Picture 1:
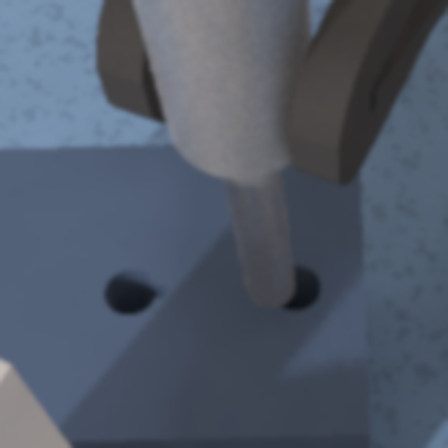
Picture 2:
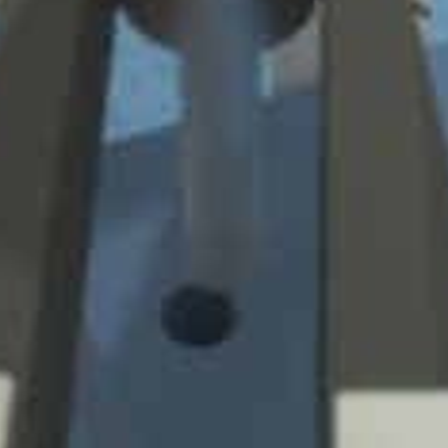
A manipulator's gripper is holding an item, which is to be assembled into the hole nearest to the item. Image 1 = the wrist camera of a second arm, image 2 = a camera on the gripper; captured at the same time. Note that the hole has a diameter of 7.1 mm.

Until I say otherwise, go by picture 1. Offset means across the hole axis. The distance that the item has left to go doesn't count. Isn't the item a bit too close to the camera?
Yes
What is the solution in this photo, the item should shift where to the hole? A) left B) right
B
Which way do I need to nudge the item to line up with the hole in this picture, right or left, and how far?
Right, 3 mm
